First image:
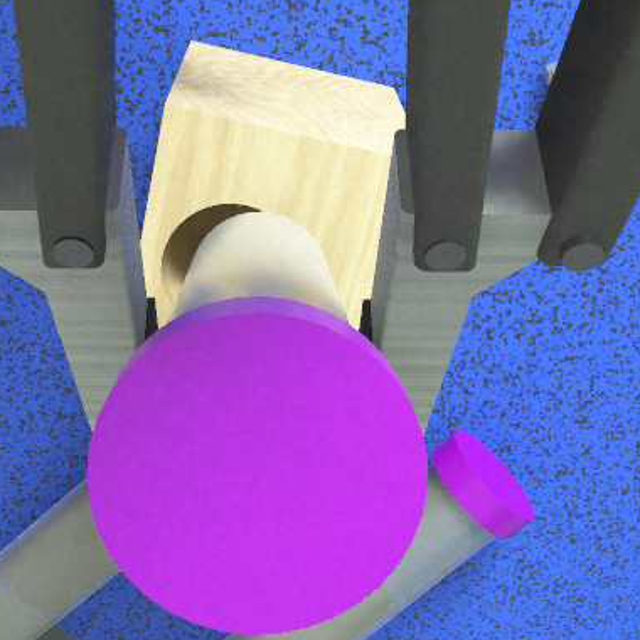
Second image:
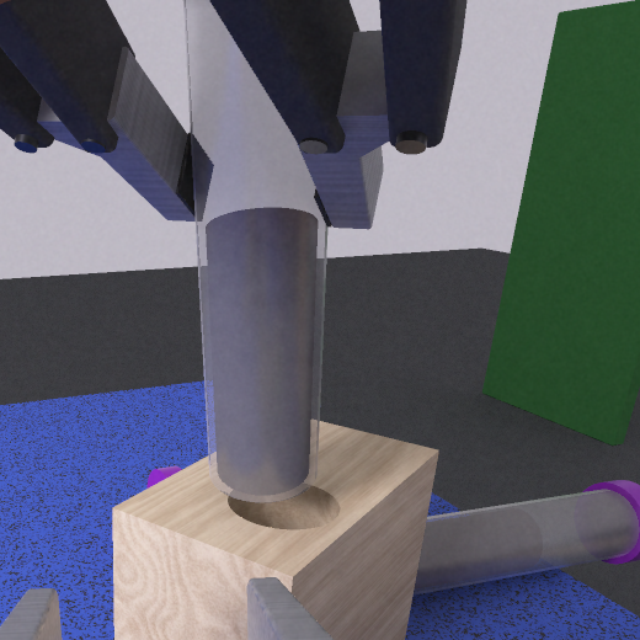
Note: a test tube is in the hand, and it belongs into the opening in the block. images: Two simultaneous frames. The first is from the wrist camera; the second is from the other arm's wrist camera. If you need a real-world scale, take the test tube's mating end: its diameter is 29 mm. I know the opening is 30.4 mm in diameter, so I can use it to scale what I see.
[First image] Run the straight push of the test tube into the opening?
Not yet. Tilt the test tube's rear end 11 deg away from the camera, pivoting on its tip. Shift the test tube 6.0 mm left and 1.4 mm away from the camera. Then guide it straight in.
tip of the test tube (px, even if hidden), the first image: [259, 281]
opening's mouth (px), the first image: [231, 272]
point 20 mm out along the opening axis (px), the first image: [227, 307]
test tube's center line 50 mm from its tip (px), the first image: [258, 332]
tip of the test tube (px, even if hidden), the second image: [262, 473]
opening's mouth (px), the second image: [283, 502]
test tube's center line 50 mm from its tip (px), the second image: [261, 299]
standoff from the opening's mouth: 8.0 mm
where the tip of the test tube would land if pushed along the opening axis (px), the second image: [260, 499]
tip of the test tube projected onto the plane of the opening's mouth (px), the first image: [259, 268]
